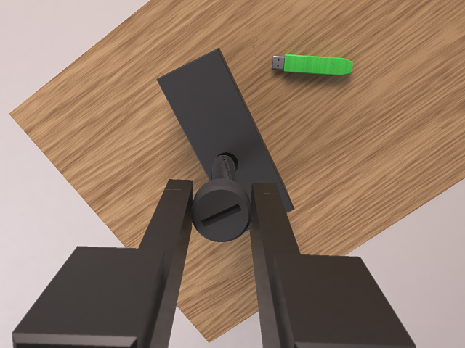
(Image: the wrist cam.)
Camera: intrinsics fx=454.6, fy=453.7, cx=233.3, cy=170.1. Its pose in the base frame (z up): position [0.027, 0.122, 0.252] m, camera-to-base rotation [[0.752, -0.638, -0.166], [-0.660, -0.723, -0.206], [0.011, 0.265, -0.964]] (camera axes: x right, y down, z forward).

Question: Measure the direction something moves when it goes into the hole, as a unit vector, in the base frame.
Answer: [0.00, 0.00, -1.00]
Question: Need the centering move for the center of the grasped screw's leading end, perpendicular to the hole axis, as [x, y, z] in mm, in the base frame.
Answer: [1.0, -0.9, 0.0]
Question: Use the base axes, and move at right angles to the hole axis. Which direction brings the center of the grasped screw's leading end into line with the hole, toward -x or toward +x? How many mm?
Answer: 1.0 mm +x
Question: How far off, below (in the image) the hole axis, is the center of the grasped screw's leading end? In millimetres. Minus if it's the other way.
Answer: 0.0
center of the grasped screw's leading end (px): (223, 165)
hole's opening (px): (226, 164)
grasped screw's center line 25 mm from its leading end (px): (222, 178)
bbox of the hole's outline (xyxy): [213, 152, 238, 176]
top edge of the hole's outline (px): (226, 152)
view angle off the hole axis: 15°
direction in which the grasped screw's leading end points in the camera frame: [-0.01, -0.26, 0.96]
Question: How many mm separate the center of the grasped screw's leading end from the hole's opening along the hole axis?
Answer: Hard to tell from nearly end-on: about 0 to 6 mm. A side view would help.
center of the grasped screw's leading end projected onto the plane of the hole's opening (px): (223, 164)
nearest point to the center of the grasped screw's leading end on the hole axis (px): (226, 165)
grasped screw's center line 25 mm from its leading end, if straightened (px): (222, 178)
